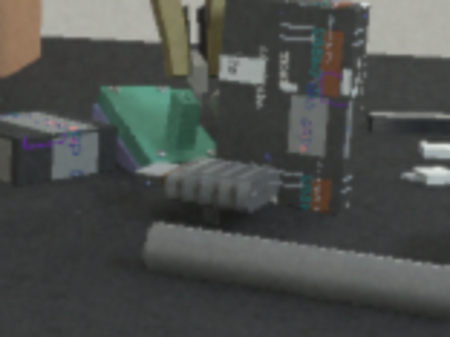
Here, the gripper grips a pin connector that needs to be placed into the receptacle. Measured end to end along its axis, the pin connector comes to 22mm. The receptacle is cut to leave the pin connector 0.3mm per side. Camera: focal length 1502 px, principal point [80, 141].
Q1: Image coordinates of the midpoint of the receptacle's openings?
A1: [186, 96]

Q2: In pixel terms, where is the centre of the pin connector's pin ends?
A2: [197, 101]

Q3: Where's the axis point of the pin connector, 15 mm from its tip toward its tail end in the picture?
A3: [197, 72]

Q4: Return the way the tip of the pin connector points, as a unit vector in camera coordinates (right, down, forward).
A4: [0.06, 0.80, 0.59]

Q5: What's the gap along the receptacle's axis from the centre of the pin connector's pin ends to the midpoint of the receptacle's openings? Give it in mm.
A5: 0.9 mm

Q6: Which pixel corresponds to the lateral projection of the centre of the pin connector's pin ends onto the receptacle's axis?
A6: [186, 94]

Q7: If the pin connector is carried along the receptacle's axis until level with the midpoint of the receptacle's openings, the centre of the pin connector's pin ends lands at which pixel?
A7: [197, 103]

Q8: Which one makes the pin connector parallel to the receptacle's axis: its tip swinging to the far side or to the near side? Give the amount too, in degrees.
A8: Hard to tell from this view: somewhere between 29.0° to the near side and 7.0° to the far side. A closer look or another angle would help.

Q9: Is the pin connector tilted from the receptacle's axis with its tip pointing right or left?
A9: right

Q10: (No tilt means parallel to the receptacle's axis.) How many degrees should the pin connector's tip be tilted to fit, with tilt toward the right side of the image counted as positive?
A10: -8.0°

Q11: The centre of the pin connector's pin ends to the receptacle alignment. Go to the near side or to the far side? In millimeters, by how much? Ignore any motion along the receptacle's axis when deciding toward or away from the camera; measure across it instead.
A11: Unclear from this view: somewhere between 1.0 mm to the far side and 15.0 mm to the far side. A closer look or another angle would help.

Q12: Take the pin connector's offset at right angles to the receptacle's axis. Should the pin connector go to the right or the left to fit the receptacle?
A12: It should go to the left.

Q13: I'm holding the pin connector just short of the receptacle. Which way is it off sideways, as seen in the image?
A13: Right.

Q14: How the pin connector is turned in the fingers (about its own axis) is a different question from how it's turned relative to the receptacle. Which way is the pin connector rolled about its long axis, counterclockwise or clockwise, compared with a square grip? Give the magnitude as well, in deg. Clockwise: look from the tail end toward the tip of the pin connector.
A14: Hard to tell from this view: probably between 55.0° clockwise and 16.0° counterclockwise. A closer look or another angle would help.

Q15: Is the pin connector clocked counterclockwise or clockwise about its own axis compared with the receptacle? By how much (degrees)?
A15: Unclear from this view: probably between 44.0° clockwise and 26.0° counterclockwise. A closer look or another angle would help.
